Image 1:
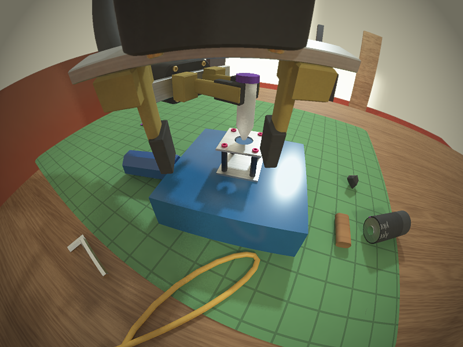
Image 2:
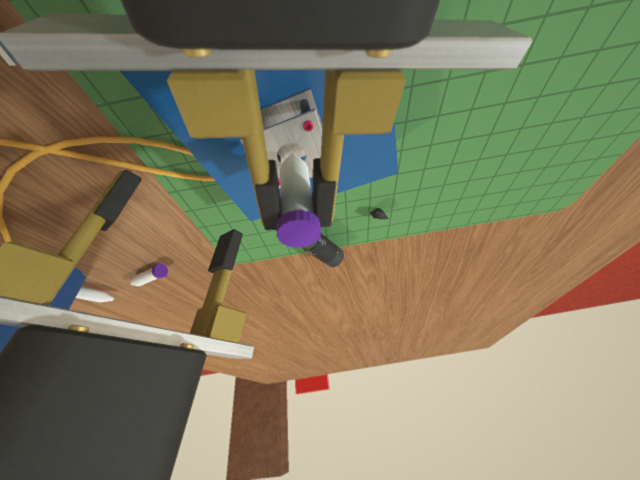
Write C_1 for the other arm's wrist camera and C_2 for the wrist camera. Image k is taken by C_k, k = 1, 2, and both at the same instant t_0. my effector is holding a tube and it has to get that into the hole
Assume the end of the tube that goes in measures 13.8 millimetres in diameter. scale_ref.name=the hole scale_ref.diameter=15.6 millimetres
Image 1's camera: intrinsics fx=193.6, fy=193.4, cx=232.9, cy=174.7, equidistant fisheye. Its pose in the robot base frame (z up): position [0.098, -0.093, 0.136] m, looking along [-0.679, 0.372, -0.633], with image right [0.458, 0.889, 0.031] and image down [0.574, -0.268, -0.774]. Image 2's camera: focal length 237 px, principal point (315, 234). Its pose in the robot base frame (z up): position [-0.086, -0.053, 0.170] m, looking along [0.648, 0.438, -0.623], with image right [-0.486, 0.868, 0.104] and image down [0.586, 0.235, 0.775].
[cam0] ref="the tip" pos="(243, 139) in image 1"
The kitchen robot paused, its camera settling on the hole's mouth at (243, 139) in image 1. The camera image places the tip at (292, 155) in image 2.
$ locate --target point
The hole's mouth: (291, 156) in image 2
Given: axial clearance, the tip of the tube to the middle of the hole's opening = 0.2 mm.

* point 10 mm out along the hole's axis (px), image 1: (244, 129)
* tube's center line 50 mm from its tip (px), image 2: (298, 227)
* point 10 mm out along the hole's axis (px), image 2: (292, 167)
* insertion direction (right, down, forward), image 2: [-0.10, -0.78, 0.62]
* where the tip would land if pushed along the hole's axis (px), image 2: (292, 155)
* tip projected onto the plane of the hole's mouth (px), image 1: (243, 139)
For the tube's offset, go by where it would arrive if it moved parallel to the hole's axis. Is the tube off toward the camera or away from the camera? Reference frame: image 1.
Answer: away from the camera
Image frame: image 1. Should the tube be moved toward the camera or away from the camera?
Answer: toward the camera
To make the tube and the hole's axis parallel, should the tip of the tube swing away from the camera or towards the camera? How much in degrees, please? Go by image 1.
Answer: 0°
